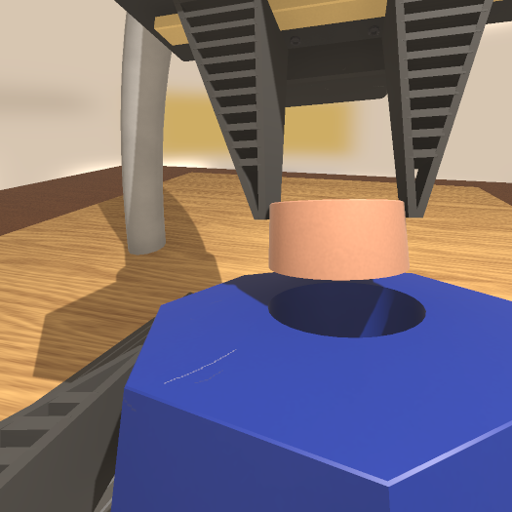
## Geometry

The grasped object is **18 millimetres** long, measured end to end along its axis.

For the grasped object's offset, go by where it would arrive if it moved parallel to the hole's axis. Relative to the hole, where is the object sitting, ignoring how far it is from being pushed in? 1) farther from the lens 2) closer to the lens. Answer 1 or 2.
1
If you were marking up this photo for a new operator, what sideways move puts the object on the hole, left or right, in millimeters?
Right, 1.6 mm
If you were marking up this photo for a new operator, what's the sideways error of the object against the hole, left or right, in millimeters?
Left, 1.6 mm
